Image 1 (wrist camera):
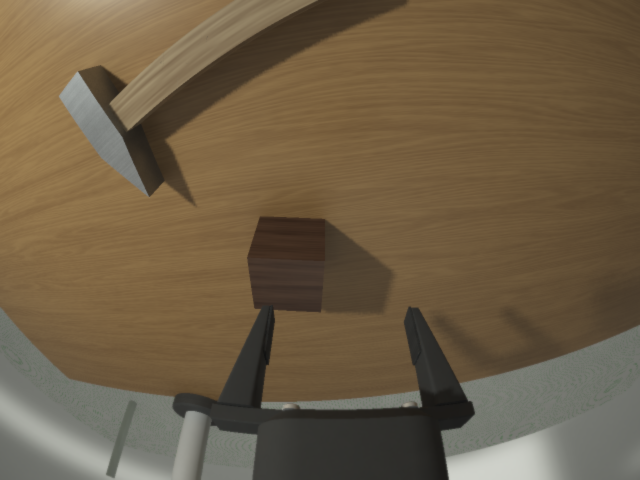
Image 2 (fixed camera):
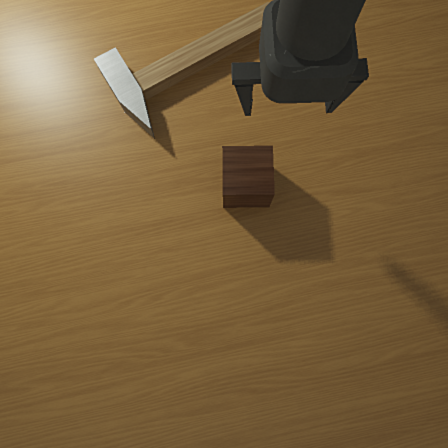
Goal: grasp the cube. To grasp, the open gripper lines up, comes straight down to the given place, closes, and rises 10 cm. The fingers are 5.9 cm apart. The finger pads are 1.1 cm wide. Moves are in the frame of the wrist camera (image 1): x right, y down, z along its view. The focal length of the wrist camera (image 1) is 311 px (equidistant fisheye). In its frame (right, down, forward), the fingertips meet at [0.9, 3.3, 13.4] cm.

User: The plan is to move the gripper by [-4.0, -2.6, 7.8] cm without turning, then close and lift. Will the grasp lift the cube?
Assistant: No

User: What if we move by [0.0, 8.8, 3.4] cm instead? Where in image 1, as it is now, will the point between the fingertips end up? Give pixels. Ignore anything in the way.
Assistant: [334, 434]

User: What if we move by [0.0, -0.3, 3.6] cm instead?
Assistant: [336, 294]
